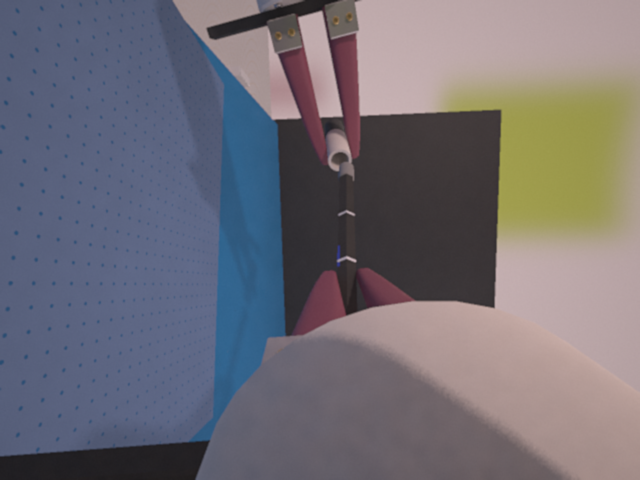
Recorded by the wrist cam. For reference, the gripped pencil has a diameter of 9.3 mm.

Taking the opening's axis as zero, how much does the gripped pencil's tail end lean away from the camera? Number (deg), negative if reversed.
4

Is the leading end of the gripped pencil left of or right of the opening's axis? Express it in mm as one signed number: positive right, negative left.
3

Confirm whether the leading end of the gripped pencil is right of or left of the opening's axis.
right

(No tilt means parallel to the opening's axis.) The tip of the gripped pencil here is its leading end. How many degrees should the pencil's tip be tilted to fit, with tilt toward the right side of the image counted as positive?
-6°

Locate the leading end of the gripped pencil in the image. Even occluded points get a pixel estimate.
(346, 167)

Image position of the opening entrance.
(340, 160)

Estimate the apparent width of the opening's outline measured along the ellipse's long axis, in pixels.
18

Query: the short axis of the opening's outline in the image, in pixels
17

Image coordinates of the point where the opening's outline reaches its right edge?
(348, 158)

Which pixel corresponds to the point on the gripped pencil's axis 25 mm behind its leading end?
(346, 189)

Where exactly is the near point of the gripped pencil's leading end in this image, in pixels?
(345, 162)

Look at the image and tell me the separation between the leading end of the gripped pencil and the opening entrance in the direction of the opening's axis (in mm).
12

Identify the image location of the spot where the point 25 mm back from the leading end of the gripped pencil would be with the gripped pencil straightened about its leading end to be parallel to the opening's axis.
(350, 186)

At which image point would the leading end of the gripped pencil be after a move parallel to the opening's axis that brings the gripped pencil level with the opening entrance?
(344, 159)

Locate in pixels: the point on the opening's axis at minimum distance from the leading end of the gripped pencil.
(341, 168)
